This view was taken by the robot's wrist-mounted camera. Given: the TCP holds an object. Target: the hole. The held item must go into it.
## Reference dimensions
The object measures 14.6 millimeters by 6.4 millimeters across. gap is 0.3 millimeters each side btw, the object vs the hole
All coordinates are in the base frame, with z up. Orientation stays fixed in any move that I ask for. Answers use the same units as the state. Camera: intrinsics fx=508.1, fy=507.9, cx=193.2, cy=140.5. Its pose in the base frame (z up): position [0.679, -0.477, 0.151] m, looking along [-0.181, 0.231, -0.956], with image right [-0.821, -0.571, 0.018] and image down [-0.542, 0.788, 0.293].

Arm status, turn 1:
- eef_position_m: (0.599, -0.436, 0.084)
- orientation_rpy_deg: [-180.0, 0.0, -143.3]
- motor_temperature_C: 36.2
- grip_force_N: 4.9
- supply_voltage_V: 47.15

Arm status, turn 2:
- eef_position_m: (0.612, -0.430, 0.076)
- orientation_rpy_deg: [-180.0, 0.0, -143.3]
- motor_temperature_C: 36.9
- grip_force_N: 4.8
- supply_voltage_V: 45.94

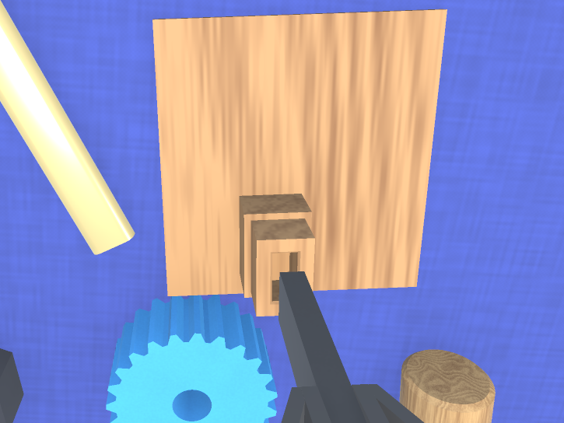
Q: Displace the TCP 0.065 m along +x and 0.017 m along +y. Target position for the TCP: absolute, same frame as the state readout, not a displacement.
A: (0.677, -0.413, 0.076)
